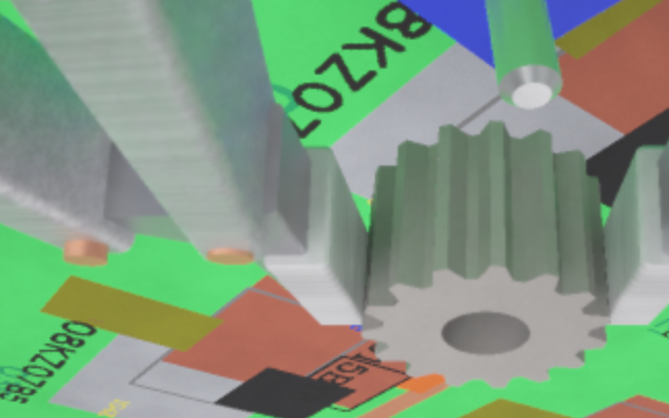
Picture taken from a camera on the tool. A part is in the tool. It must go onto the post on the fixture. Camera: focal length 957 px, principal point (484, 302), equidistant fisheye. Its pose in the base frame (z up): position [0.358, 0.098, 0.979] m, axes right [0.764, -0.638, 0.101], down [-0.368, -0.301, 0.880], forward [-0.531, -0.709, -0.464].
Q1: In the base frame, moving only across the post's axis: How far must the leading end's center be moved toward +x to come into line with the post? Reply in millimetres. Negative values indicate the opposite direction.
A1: 6.9

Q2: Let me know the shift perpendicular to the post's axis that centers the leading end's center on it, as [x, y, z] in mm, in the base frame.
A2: [6.9, -6.3, 0.0]

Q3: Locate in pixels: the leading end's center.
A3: (485, 196)

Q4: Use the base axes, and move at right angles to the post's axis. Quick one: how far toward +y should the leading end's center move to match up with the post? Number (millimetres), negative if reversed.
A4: -6.3

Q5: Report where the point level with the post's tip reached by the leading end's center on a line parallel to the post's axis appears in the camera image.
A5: (473, 98)

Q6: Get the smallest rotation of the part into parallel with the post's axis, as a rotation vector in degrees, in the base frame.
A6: [6, 2, 0]

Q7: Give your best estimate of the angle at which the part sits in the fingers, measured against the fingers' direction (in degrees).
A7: 70 degrees

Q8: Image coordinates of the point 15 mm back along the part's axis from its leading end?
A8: (485, 282)

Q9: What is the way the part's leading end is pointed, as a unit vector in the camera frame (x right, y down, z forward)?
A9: [0.00, -0.86, 0.51]

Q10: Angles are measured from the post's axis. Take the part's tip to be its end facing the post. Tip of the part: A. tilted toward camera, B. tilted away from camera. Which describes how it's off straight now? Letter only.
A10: B

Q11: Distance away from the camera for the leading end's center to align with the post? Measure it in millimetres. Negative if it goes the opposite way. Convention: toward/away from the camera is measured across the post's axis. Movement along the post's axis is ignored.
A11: 1.5

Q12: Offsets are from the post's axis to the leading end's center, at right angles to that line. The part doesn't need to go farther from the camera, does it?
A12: Yes, it does.

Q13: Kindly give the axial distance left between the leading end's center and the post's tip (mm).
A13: 18.9 mm

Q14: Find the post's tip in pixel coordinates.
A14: (532, 95)
